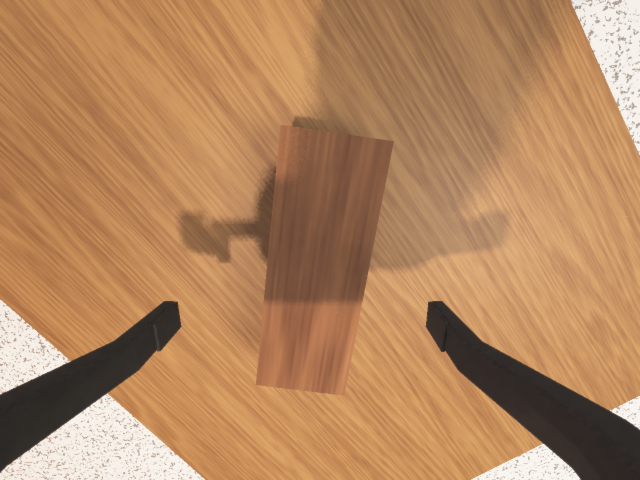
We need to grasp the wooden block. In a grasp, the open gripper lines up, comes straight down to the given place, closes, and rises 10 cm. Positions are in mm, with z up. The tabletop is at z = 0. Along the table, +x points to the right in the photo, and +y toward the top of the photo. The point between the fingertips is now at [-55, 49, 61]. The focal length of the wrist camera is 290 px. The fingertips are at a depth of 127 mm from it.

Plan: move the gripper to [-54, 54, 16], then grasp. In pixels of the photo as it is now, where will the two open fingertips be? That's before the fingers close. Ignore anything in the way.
[215, 266] and [401, 266]

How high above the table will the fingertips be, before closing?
16 mm

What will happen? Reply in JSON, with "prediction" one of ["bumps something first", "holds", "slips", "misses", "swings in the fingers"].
{"prediction": "holds"}
